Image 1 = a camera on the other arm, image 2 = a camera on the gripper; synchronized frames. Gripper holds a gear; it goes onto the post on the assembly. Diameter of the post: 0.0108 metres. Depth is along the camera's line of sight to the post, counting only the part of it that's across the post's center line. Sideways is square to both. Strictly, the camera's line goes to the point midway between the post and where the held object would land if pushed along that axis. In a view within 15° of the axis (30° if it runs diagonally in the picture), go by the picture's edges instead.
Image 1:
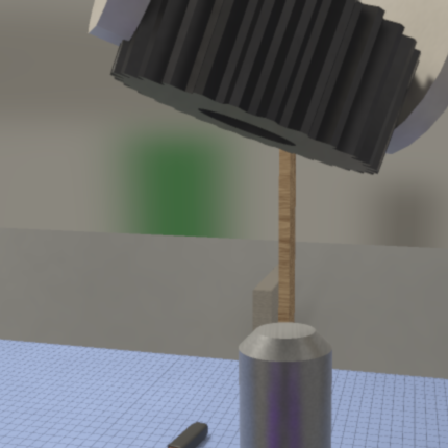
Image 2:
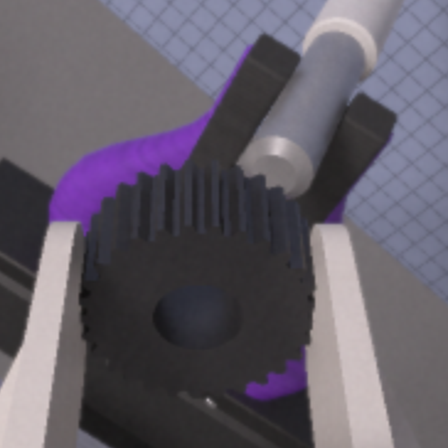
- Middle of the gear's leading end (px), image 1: (247, 127)
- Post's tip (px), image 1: (285, 330)
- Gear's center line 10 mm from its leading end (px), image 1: (278, 37)
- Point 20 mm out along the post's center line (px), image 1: (285, 152)
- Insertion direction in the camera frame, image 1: [0.00, 0.99, 0.13]
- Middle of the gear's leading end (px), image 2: (198, 249)
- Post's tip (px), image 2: (274, 175)
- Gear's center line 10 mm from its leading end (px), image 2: (198, 304)
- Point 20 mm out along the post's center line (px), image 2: (234, 249)
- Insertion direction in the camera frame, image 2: [0.32, -0.48, 0.81]
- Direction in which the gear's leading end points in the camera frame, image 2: [0.00, -0.60, 0.80]
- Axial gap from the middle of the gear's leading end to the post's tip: 22.5 mm
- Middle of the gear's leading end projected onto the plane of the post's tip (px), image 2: (247, 165)
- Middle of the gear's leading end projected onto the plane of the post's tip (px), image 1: (249, 332)
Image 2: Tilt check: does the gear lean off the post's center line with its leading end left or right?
Left
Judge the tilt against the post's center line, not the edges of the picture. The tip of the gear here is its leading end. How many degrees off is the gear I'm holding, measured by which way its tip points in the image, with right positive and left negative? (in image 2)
-20°
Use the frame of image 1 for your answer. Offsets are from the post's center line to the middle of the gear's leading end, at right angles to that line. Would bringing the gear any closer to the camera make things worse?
Yes
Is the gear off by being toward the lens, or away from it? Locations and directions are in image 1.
Toward the lens, 1.0 mm.
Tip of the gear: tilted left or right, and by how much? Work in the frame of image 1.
Left by 20°
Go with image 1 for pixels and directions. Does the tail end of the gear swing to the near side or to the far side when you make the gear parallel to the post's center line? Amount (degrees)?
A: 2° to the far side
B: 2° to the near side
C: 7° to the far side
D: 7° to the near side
B
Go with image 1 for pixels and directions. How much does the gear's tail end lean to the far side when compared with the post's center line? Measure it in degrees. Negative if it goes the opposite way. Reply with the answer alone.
2
